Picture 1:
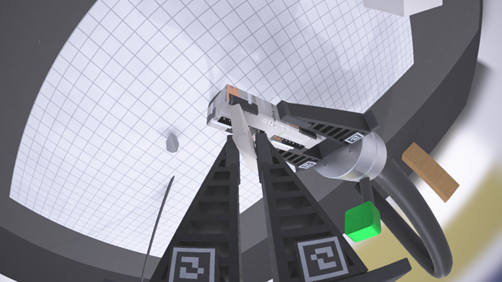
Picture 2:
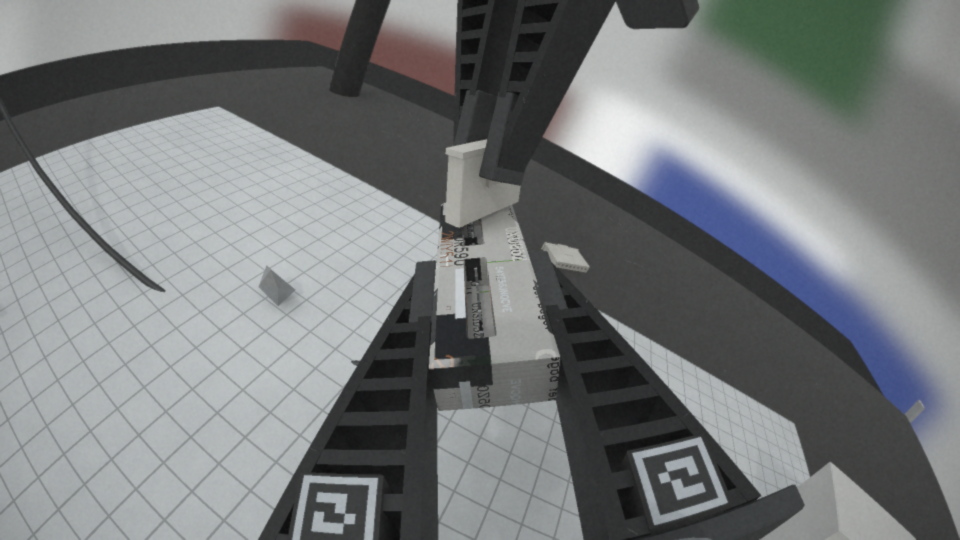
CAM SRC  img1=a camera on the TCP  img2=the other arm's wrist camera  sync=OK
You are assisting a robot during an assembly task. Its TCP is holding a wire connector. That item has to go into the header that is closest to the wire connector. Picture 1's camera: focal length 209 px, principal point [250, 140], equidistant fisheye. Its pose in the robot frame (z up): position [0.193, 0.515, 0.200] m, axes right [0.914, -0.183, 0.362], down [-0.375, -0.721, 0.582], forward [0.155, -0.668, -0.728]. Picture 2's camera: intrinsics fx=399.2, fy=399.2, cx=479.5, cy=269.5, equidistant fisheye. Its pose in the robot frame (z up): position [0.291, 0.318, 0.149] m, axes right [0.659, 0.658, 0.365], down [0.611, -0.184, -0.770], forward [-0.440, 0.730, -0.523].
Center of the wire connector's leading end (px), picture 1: [242, 123]
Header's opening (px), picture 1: [242, 126]
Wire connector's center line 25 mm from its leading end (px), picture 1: [247, 153]
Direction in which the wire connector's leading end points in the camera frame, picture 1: [-0.16, -0.77, 0.62]
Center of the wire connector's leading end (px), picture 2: [484, 211]
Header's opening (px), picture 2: [471, 221]
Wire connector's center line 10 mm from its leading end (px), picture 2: [486, 185]
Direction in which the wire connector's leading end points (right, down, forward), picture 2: [-0.08, 0.85, 0.52]
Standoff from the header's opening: 2 mm
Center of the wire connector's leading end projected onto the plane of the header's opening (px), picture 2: [484, 216]
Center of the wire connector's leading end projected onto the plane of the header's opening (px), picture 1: [241, 121]
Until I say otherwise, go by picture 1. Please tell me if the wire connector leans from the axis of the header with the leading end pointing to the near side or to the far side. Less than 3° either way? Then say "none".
Far side
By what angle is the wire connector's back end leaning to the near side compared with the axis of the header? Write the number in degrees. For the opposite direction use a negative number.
7
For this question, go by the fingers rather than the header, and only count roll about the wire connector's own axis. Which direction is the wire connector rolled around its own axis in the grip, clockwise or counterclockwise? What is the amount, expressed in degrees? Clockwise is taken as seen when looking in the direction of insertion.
Counterclockwise, 14°
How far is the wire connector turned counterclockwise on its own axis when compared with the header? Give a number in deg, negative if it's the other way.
-42
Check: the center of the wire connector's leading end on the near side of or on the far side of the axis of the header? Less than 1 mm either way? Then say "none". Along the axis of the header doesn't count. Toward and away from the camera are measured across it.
Near side
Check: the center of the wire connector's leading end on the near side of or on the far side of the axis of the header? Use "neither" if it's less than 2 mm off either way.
Near side
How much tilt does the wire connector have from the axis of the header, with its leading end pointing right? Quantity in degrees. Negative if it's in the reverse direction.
-5
